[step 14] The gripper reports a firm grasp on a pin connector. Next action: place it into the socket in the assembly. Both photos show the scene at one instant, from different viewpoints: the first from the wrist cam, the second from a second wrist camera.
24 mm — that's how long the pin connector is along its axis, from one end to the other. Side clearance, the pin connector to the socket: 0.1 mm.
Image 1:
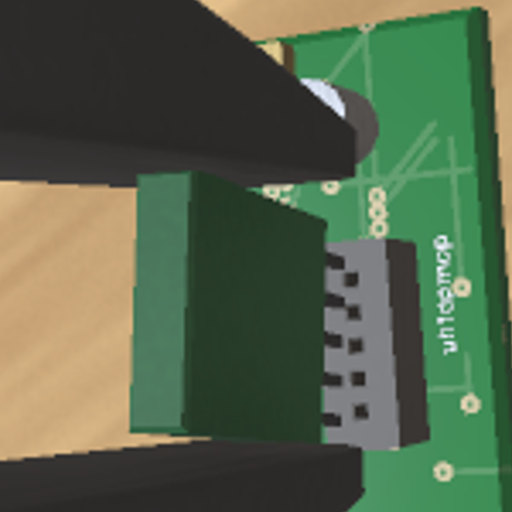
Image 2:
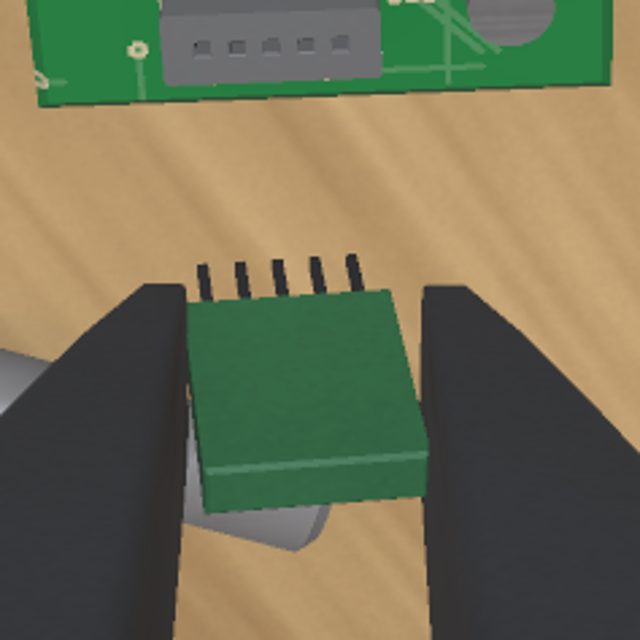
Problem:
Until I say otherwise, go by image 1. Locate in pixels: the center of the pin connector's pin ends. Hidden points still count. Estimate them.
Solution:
[337, 341]

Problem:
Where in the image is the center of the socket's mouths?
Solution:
[356, 345]

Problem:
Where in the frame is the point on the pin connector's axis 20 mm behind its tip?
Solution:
[192, 307]

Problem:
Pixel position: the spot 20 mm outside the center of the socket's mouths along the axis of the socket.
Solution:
[243, 353]

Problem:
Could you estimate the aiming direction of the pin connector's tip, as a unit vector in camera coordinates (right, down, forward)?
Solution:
[0.43, 0.10, 0.90]

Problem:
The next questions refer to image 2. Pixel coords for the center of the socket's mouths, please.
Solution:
[271, 47]

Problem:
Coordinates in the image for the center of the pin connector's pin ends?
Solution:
[277, 263]

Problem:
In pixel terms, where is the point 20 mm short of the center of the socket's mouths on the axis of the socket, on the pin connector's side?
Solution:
[266, 200]

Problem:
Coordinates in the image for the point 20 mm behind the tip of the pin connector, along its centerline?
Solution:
[311, 448]

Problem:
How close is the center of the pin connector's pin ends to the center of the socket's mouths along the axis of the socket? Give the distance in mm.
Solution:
18.7 mm

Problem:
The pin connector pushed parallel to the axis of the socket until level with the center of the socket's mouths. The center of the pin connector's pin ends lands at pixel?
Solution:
[280, 118]

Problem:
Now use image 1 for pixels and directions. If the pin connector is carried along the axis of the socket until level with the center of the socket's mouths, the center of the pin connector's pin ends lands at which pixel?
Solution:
[432, 335]

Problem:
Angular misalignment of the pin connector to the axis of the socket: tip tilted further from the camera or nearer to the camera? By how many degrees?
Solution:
0°

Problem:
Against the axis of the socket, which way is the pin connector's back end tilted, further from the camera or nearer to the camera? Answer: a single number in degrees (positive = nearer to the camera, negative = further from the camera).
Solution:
0

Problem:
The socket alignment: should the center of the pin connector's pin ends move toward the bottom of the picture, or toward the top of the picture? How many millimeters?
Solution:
down, 0.4 mm

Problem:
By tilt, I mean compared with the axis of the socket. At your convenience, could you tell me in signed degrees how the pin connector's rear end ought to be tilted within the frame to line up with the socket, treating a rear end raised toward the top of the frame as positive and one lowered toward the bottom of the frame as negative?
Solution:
-7°

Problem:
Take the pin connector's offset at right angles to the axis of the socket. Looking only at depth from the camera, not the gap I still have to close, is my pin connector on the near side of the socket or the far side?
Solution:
It's on the near side.

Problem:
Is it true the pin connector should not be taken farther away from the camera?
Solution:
No

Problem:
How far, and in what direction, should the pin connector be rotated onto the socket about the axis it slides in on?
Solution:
3 degrees counterclockwise

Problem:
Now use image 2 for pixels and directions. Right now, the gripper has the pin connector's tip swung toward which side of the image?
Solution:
Left

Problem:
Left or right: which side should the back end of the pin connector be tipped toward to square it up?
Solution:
Left

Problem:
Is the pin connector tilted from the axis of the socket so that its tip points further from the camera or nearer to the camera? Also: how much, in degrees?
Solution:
further, 1°
